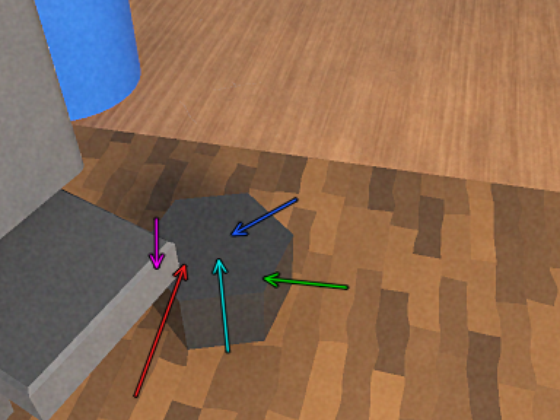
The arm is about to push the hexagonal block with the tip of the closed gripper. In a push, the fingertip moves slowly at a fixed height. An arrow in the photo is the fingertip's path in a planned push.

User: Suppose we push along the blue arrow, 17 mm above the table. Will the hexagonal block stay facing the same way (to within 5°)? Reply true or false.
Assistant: false
